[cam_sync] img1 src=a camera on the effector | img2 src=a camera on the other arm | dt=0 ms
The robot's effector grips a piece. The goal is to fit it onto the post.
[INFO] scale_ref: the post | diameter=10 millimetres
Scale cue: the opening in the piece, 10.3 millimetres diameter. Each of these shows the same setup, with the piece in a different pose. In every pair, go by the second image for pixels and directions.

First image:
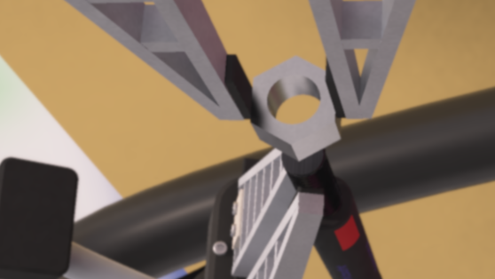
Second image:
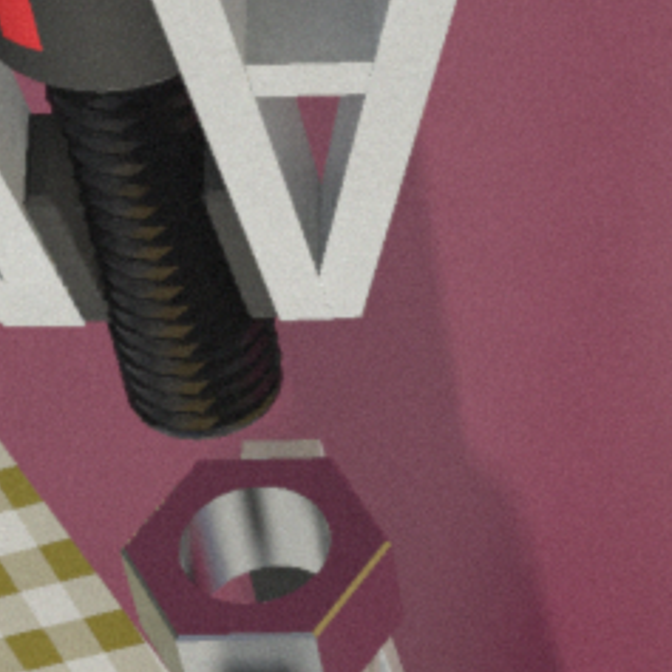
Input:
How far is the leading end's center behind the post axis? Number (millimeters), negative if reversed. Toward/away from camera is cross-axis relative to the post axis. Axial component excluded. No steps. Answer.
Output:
3.0
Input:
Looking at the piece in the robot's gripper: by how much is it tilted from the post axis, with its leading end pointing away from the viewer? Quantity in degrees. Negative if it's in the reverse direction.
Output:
0.0
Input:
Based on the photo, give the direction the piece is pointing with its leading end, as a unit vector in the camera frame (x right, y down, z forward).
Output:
[-0.03, -0.60, -0.80]

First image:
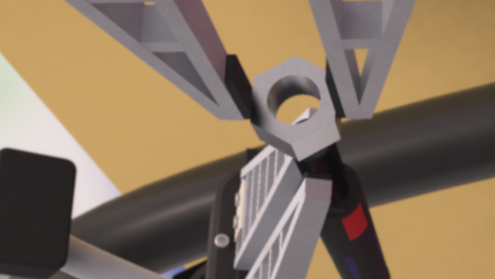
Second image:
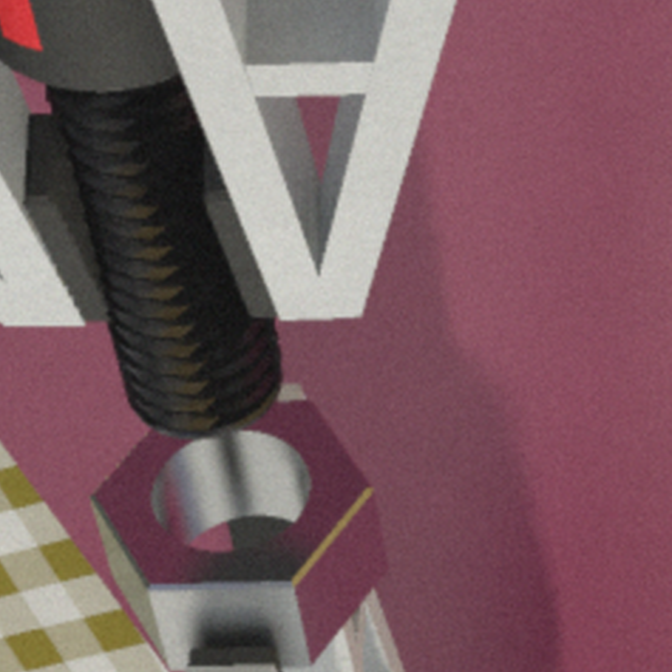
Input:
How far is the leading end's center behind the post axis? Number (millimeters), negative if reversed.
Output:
0.0
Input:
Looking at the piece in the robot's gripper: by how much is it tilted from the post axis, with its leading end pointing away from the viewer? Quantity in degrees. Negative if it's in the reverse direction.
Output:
0.0
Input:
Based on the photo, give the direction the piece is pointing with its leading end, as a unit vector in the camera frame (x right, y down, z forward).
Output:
[-0.03, -0.60, -0.80]

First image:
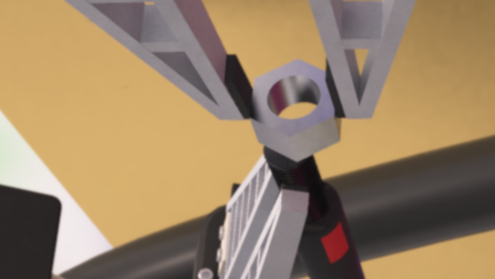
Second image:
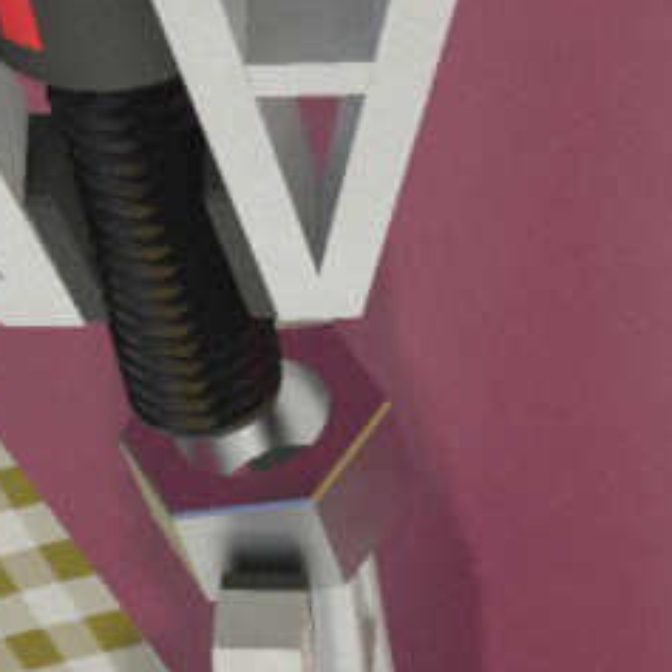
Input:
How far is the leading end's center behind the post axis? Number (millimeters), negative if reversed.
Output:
3.9
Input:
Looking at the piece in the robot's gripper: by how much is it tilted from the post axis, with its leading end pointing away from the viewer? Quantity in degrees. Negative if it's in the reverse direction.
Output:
2.2
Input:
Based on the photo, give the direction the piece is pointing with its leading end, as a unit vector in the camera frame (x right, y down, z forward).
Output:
[-0.16, -0.60, -0.79]

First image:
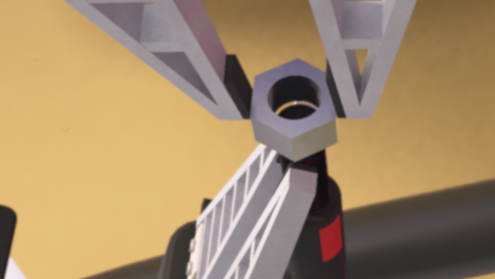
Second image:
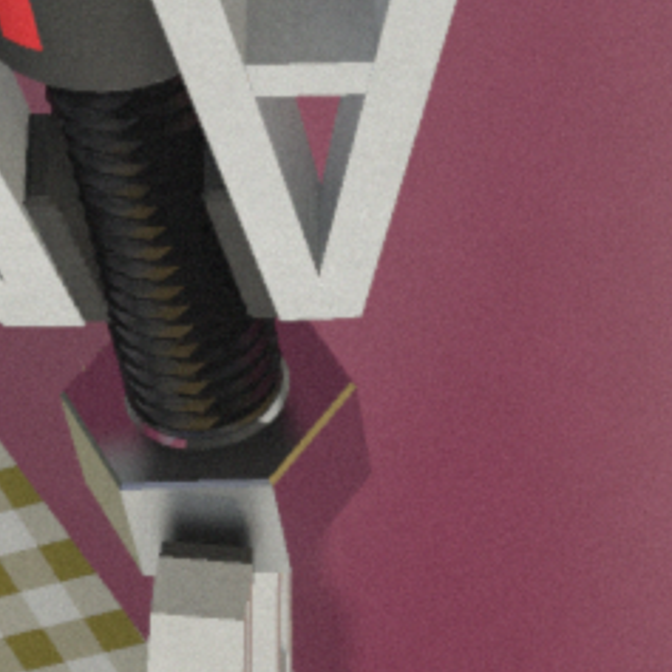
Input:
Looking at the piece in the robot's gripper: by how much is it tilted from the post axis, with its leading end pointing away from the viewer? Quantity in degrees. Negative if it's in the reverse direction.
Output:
0.0
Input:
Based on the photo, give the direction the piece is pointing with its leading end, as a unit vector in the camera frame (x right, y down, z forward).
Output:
[-0.03, -0.60, -0.80]

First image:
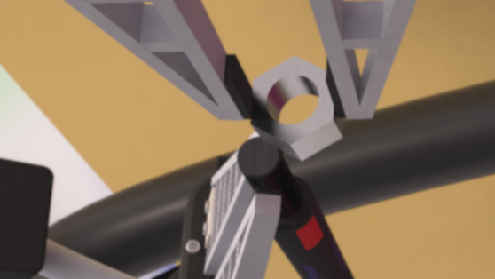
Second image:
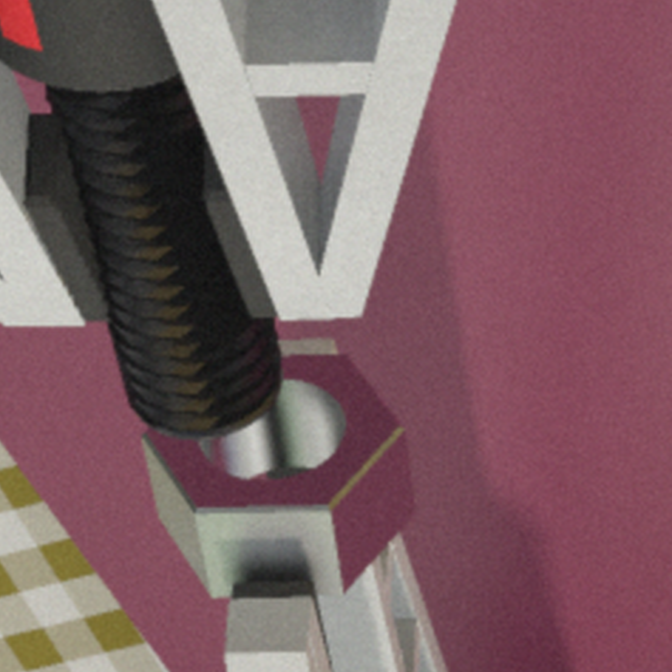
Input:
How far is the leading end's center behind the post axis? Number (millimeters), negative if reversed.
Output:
12.9
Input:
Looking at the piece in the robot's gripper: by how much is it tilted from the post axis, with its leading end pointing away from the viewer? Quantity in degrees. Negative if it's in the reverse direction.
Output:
4.8
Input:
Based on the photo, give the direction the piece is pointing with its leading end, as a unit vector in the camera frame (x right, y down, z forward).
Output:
[-0.03, -0.67, -0.75]

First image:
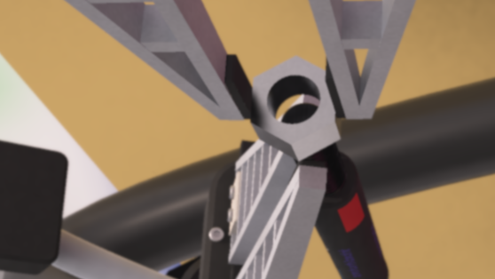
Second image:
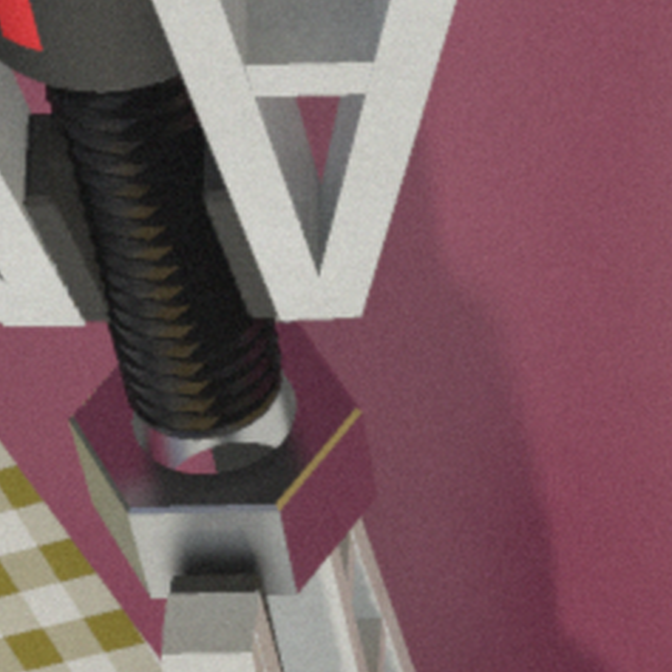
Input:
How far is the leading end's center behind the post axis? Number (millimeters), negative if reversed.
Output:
-0.1
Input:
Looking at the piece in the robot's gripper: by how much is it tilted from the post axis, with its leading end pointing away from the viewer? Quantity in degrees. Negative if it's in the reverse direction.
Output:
0.0
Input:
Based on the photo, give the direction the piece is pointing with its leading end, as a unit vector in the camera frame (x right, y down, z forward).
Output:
[-0.03, -0.60, -0.80]
